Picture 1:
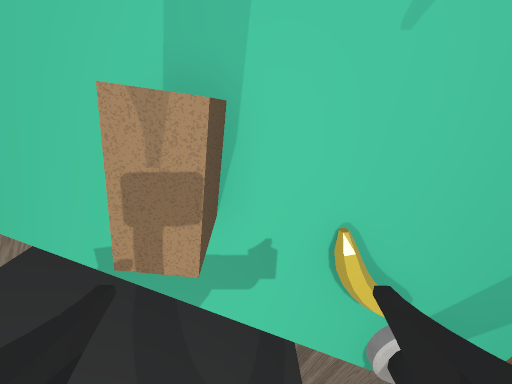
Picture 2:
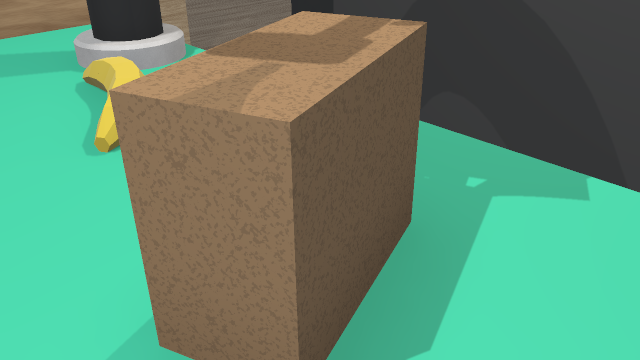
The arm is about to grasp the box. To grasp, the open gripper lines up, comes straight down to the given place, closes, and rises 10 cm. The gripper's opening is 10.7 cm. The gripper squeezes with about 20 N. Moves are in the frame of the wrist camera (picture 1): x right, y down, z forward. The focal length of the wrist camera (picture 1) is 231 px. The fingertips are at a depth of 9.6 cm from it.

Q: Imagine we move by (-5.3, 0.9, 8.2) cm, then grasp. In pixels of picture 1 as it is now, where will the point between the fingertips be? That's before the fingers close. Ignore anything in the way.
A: (181, 256)

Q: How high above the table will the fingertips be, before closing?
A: 5.2 cm

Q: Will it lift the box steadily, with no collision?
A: No.

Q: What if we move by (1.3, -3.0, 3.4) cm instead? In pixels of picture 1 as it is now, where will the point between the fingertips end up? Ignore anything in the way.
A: (273, 210)

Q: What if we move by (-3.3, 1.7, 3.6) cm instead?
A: (191, 293)
